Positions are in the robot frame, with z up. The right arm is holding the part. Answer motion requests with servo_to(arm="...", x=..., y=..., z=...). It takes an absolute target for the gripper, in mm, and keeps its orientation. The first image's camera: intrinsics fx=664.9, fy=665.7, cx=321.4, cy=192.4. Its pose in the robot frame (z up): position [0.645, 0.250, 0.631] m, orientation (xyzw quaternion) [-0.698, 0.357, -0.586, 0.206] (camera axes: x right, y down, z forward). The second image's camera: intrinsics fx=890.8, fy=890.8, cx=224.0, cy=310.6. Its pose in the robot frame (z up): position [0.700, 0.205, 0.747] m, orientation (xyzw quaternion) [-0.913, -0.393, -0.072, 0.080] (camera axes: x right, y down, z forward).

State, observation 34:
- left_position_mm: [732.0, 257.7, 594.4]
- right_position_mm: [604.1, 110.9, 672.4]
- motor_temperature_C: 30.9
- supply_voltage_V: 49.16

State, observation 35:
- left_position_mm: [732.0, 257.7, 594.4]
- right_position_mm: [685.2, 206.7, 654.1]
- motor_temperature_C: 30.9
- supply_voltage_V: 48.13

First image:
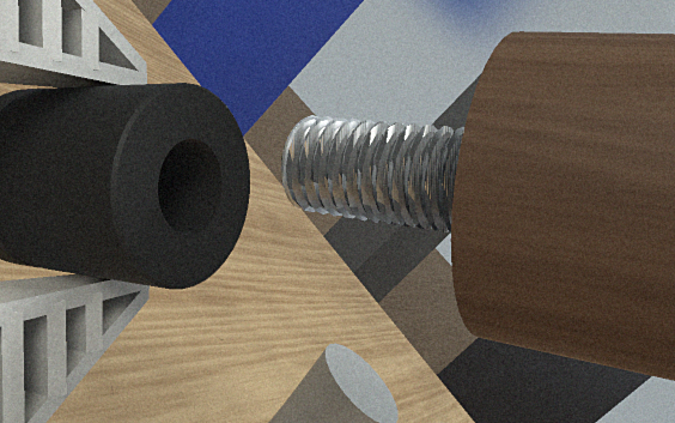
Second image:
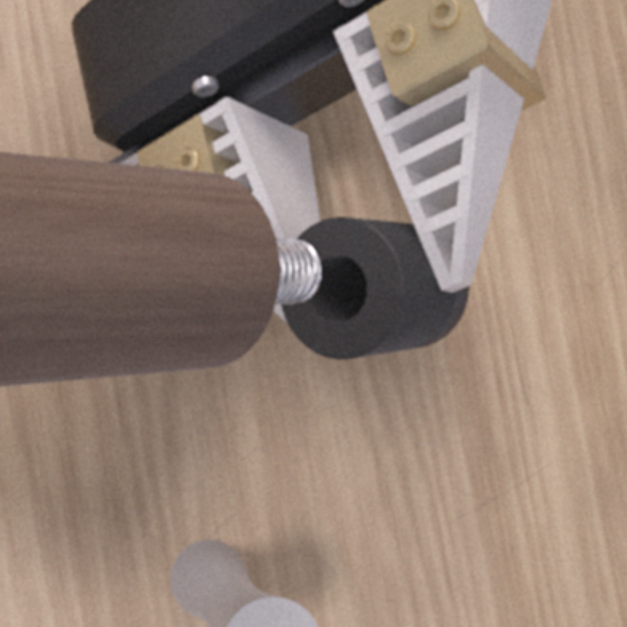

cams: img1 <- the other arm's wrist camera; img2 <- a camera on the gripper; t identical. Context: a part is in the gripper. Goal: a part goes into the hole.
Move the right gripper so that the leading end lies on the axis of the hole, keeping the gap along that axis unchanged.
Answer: servo_to(arm="right", x=686.1, y=203.7, z=651.9)
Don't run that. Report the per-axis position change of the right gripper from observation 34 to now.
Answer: [81.1, 95.8, -18.3]
